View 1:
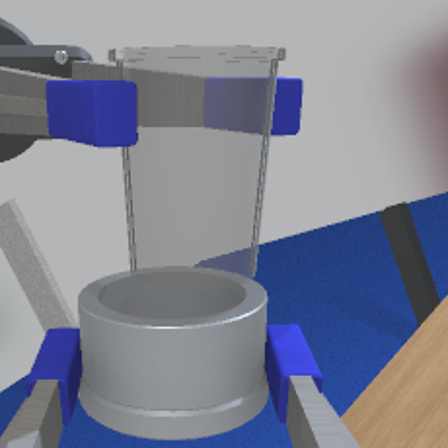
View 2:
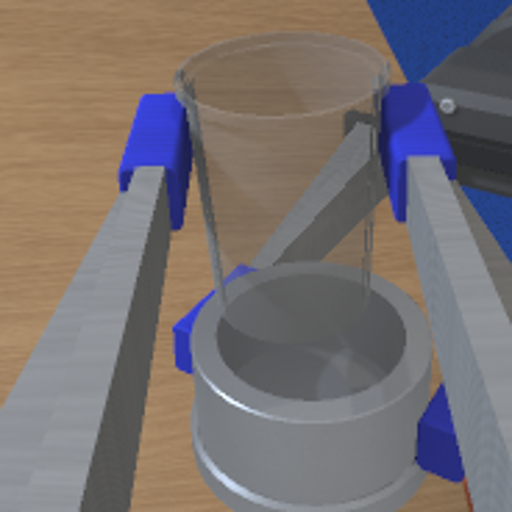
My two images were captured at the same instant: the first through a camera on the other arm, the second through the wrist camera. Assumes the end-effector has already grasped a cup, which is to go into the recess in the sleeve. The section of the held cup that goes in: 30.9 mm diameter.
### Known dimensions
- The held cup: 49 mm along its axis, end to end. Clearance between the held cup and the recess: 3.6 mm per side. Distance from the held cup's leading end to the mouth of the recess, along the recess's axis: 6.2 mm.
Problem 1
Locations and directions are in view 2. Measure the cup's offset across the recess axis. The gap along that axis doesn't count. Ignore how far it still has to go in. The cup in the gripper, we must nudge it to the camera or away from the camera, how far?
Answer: To the camera, 4.6 mm.

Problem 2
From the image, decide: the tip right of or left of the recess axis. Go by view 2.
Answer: left

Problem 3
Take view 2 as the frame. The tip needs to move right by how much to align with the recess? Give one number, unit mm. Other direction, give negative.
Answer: +3.4

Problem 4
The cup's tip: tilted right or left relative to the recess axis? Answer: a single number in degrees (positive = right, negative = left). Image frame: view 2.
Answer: +1

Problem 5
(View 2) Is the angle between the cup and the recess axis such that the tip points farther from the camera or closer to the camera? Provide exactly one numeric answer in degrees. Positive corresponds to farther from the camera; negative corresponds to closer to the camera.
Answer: 0

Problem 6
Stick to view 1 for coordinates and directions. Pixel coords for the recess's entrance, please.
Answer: (171, 292)

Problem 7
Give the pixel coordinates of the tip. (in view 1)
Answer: (192, 271)

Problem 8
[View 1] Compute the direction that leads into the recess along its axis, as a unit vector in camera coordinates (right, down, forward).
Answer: [0.03, 0.92, 0.40]

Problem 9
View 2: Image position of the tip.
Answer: (292, 292)

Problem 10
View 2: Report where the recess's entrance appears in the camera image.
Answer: (310, 331)

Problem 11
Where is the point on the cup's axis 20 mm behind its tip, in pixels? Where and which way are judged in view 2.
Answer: (288, 209)

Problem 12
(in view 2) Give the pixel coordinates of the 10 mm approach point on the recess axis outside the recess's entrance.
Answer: (310, 291)

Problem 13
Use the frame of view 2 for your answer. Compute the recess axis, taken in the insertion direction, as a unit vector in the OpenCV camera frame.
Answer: [0.04, 0.89, 0.45]

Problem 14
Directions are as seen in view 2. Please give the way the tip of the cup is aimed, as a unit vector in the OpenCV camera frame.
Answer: [0.06, 0.90, 0.44]

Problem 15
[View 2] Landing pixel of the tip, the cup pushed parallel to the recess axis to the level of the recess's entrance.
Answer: (293, 316)

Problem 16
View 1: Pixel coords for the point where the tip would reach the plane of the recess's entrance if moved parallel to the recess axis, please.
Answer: (192, 295)
